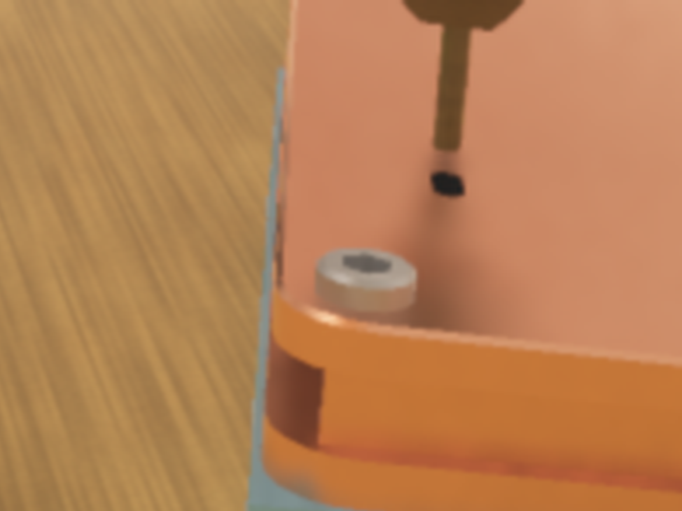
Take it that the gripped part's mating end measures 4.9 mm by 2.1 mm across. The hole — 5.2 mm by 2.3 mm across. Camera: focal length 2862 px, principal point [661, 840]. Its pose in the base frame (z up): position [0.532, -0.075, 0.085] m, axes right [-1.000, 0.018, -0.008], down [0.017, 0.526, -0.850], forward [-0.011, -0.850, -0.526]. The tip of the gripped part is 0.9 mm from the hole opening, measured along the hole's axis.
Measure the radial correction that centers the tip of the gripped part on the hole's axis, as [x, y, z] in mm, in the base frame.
[-0.4, 6.7, 0.0]

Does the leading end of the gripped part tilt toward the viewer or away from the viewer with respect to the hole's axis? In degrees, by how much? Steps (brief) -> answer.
Leading end at [447, 141]
10 mm back along its center line: [459, 1]
If it were straight, that would be at [463, 2]
The difference has a component of 0.1 px away from the viewer
At about 3.86 px/mm, that's 0.1 / 3.86 = 0.0 mm
Its tail end leans asin(0.0 / 10) = 0° that way
Final answer: 0°

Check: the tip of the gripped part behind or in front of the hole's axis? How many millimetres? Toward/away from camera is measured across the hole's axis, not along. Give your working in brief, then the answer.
Leading end at [447, 141], hole at [447, 184]
Gap along the axis ≈ 0.9 mm
Pushed straight in, it lands at [446, 153]
Its miss has a component of 30.1 px away from the viewer
Scale that way ≈ 4.52 px/mm
Offset = 30.1 / 4.52 = 6.7 mm
Final answer: 6.7 mm behind

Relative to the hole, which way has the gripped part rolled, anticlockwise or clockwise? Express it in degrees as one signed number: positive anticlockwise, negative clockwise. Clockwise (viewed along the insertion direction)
-5

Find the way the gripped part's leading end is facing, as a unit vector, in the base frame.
[0.13, 0.01, -0.99]

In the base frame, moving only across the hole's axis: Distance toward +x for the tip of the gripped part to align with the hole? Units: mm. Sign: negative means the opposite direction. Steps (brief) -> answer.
Move to the right ≈ 0.3 mm, along [-0.99, -0.01, -0.16]
Move away from the viewer ≈ -6.7 mm, along [0.01, -1.00, -0.01]
x: 0.3 × -0.99 + -6.7 × 0.01 = -0.4 mm
Final answer: -0.4
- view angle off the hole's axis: 72°
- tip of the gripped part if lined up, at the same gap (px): [449, 172]
